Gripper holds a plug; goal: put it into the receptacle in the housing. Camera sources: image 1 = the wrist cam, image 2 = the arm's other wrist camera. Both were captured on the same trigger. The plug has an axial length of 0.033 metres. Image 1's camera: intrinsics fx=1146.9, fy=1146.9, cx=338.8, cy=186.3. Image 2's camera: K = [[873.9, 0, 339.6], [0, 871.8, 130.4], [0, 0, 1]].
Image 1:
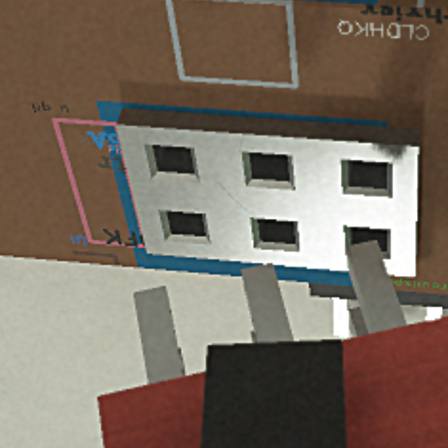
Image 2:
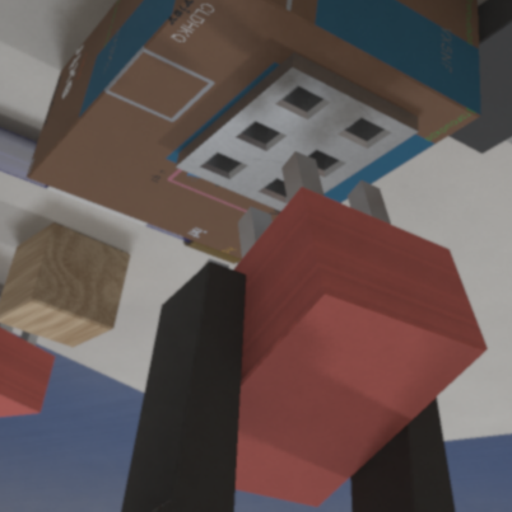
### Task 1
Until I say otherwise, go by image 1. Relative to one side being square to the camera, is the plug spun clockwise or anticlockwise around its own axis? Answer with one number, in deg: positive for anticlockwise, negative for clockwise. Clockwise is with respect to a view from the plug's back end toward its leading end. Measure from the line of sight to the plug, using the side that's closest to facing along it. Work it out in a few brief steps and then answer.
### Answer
Across its leading end, its midline runs from [144, 333] to [377, 281]
Square to the camera, that would run from [145, 338] to [376, 276]
So it's rolled about 4° clockwise
=> -4

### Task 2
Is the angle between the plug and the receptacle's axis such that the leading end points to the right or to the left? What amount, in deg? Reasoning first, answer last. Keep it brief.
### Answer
Leading end at [262, 307]
10 mm back along its center line: [280, 378]
If it were straight, that would be at [246, 379]
The difference has a component of 33.4 px to the right
At about 9.08 px/mm, that's 33.4 / 9.08 = 3.7 mm
Its back end leans asin(3.7 / 10) = 22° that way, so its leading end points to the left
=> Left, 22 degrees

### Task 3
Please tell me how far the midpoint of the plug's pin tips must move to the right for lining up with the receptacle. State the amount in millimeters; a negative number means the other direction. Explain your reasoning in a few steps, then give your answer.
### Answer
Leading end at [262, 307], receptacle at [272, 204]
Gap along the axis ≈ 15.9 mm
Pushed straight in, it lands at [284, 205]
Its miss has a component of 12.7 px to the right
Scale that way ≈ 7.99 px/mm
Offset = 12.7 / 7.99 = 1.6 mm
=> -1.6
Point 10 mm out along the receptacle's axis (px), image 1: [257, 266]
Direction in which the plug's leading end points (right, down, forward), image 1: [-0.25, -0.72, 0.65]
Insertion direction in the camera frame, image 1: [0.13, -0.73, 0.67]
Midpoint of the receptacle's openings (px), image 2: [291, 150]
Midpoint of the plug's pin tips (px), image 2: [287, 231]
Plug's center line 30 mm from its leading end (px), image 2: [317, 393]
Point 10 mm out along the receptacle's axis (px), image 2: [285, 202]
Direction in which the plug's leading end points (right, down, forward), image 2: [-0.17, -0.60, 0.78]
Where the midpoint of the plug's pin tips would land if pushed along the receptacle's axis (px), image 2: [297, 146]

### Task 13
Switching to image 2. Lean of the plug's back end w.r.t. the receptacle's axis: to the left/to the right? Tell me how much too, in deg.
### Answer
Right, 12 degrees

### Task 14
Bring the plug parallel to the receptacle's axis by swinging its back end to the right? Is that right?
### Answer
No
